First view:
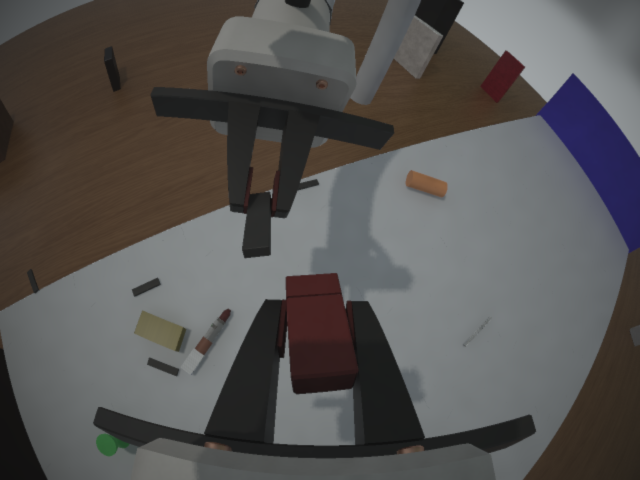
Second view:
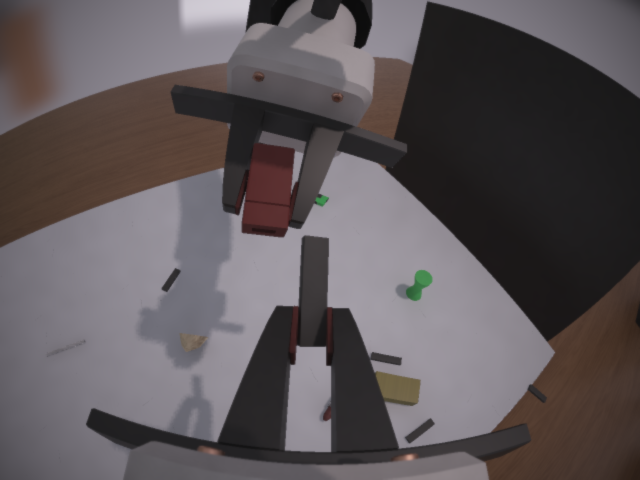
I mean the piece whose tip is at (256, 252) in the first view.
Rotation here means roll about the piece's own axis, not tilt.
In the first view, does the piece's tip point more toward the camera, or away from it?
Toward
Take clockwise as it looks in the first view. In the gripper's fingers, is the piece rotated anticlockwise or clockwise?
Anticlockwise
